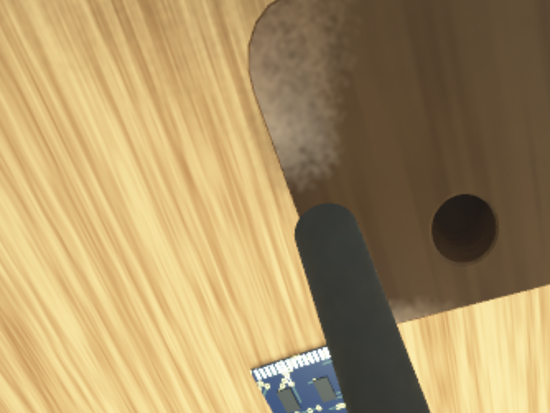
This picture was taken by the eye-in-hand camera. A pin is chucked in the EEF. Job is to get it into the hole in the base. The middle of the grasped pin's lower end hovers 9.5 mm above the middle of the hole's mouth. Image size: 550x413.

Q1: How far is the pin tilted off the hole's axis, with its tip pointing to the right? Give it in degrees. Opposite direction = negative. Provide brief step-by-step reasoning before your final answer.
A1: Tip at (325, 228)
30 mm back along its center line: (360, 330)
If it were straight, that would be at (303, 275)
The difference has a component of 49.2 px to the right
At about 5.6 px/mm, that's 49.2 / 5.6 = 8.8 mm
Its tail end leans asin(8.8 / 30) = 17° that way, so its tip points to the left
Answer: -17
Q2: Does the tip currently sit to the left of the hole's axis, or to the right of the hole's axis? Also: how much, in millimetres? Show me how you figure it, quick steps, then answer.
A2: Tip at (325, 228), hole at (463, 230)
Gap along the axis ≈ 9.5 mm
Pushed straight in, it lands at (330, 216)
Its miss has a component of 133.3 px to the left
Scale that way ≈ 4.46 px/mm
Offset = 133.3 / 4.46 = 29.9 mm
Answer: 29.9 mm left
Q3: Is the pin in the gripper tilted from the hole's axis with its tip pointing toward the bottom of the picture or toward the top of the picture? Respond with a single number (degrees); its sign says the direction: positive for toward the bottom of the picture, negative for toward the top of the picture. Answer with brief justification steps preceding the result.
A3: Tip at (325, 228)
30 mm back along its center line: (360, 330)
If it were straight, that would be at (303, 275)
The difference has a component of 61.9 px toward the bottom of the picture
At about 5.54 px/mm, that's 61.9 / 5.54 = 11.2 mm
Its tail end leans asin(11.2 / 30) = 22° that way, so its tip points toward the top of the picture
Answer: -22
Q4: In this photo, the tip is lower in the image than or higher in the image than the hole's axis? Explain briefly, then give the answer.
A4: Tip at (325, 228), hole at (463, 230)
Gap along the axis ≈ 9.5 mm
Pushed straight in, it lands at (330, 216)
Its miss has a component of 13.3 px toward the top of the picture
Scale that way ≈ 4.77 px/mm
Offset = 13.3 / 4.77 = 2.8 mm
Answer: Higher
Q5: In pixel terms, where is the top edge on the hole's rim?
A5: (465, 194)
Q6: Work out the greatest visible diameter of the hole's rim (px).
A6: 69
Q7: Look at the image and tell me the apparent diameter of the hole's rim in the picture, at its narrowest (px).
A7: 64
